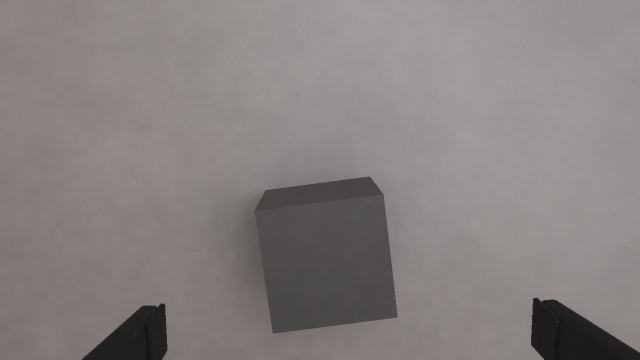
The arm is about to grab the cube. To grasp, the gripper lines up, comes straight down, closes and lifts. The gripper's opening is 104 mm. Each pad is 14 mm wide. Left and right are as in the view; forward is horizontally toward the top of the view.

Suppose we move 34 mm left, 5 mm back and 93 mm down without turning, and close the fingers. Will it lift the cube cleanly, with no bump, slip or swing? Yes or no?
No

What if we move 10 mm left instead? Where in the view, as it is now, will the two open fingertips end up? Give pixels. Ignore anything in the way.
(132, 326) and (496, 321)

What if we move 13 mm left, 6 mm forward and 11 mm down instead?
(130, 293) and (474, 288)
